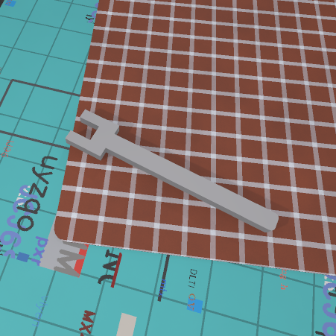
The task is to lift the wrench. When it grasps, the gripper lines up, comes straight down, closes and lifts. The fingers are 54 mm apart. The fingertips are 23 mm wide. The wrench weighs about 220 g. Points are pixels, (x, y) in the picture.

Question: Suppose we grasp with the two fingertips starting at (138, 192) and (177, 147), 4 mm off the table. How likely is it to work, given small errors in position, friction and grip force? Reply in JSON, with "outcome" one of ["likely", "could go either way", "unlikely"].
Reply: {"outcome": "unlikely"}
